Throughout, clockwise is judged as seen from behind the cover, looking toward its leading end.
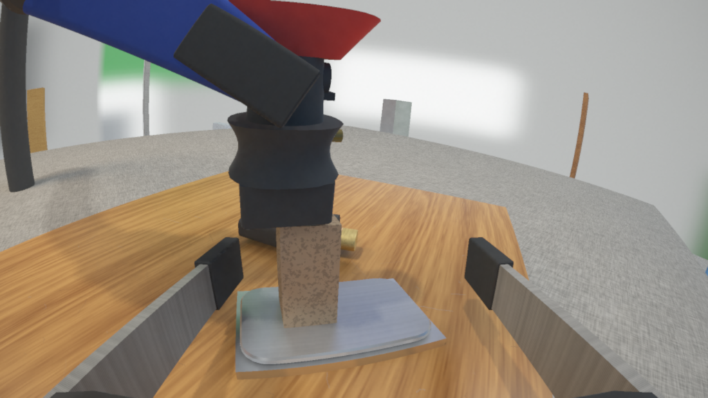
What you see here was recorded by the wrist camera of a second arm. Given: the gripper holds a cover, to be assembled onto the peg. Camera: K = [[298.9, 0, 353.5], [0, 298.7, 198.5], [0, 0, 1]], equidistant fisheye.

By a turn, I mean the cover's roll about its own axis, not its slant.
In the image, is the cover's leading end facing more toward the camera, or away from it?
away
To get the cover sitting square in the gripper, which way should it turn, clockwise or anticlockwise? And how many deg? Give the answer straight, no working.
11° clockwise
